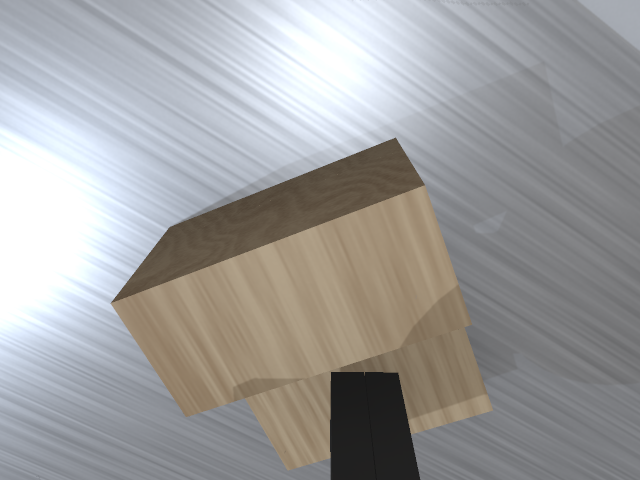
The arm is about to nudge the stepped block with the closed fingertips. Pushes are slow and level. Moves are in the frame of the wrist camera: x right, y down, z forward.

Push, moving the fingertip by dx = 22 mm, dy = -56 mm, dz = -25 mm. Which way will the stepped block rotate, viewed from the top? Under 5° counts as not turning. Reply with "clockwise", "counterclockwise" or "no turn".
counterclockwise
